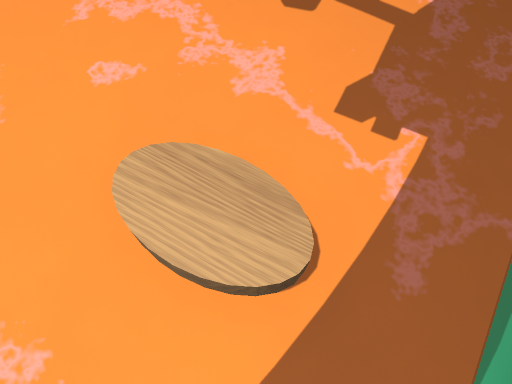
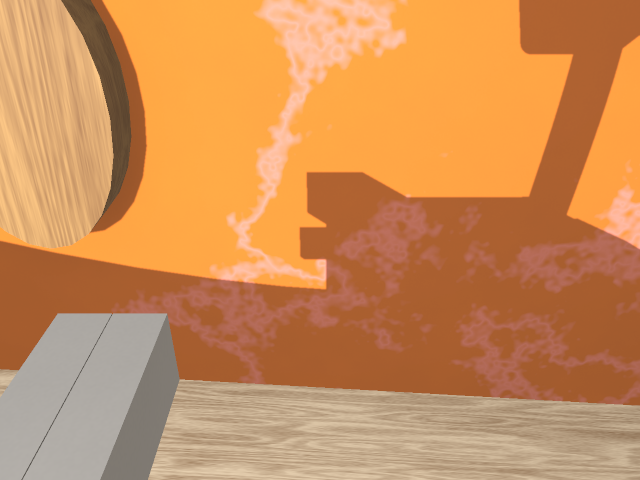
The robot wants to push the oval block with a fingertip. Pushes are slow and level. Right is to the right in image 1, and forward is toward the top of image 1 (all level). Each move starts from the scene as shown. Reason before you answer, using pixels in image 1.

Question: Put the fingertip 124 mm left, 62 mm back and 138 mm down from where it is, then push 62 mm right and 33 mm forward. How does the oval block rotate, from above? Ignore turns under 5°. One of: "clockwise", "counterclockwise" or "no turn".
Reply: Center of mass: (211, 216)
Path: (84, 218) to (192, 170)
Looking along the push, its line passes 37 mm left of the center of mass.
Pushing on the left turns it clockwise.
Answer: clockwise

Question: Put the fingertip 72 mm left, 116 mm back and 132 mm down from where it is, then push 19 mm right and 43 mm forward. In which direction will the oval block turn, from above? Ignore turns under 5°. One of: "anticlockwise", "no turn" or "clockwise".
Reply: Center of mass: (211, 216)
Path: (158, 310) to (199, 233)
Looking along the push, its line passes 2 mm left of the center of mass.
That leaves almost no lever to turn it.
Answer: no turn

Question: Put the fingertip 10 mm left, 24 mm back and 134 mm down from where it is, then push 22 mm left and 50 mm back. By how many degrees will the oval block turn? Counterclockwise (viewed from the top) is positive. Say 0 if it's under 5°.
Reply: Center of mass: (211, 216)
Path: (273, 162) to (237, 236)
Looking along the push, its line passes 18 mm left of the center of mass.
Pushing on the left turns it clockwise.
Answer: -25

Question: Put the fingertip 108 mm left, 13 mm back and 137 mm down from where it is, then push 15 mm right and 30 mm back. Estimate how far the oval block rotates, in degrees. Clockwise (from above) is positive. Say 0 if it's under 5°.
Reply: Center of mass: (211, 216)
Path: (122, 148) to (139, 189)
Looking along the push, its line passes 32 mm right of the center of mass.
Pushing on the right turns it counterclockwise.
Answer: -12
